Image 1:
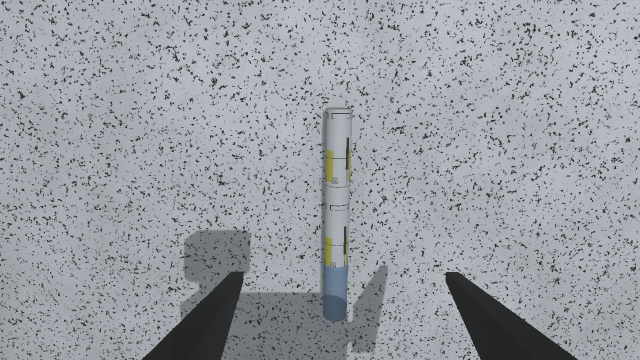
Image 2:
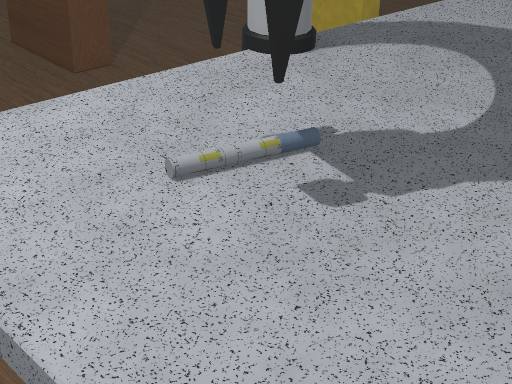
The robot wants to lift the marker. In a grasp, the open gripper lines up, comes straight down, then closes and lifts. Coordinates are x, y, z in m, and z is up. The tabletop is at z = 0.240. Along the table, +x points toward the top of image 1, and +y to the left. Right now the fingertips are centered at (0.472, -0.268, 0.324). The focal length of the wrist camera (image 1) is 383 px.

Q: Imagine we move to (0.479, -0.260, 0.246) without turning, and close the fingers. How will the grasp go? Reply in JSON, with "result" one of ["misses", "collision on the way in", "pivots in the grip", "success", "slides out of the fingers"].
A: {"result": "success"}

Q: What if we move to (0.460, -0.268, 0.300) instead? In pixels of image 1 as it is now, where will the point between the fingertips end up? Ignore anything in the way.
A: (341, 273)

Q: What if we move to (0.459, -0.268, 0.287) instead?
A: (340, 264)

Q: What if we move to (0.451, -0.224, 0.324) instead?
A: (248, 316)

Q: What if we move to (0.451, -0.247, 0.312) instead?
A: (299, 303)

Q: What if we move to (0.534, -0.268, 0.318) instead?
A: (346, 136)

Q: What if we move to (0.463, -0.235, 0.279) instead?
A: (281, 251)

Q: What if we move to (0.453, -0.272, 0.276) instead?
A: (345, 265)

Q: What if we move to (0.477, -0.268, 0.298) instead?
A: (341, 242)
